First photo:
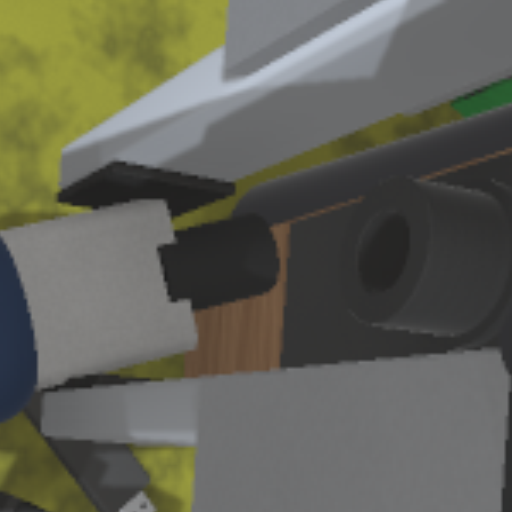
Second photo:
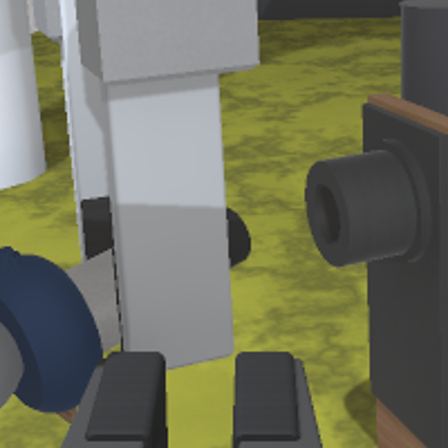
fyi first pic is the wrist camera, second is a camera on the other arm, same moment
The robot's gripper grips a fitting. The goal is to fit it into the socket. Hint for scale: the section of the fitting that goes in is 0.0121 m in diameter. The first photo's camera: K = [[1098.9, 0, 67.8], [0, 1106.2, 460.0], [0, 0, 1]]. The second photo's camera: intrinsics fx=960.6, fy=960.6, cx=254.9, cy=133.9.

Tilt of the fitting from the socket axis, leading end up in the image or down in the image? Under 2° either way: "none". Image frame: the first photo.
up
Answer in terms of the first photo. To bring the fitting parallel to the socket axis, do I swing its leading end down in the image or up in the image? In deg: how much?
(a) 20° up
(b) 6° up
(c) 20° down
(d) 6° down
c
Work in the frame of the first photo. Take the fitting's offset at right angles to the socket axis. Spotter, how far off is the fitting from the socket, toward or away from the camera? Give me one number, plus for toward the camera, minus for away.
+2.1 mm
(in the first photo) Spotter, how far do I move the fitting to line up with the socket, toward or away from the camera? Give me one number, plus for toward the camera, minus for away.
-2.1 mm
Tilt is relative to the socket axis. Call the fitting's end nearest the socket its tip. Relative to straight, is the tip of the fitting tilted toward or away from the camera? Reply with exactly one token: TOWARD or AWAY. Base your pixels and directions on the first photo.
TOWARD
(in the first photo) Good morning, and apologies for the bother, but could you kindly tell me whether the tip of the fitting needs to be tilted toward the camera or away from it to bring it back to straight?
Away
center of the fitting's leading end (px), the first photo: (260, 252)
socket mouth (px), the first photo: (381, 251)
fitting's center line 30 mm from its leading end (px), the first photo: (72, 298)
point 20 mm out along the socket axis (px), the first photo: (273, 232)
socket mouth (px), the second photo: (326, 214)
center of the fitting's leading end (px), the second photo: (232, 232)
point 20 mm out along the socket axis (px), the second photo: (239, 230)
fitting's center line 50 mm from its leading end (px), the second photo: (14, 345)
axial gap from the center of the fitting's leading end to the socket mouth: 2.26 cm
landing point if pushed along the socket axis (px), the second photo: (333, 213)
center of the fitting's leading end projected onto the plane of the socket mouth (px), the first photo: (385, 272)
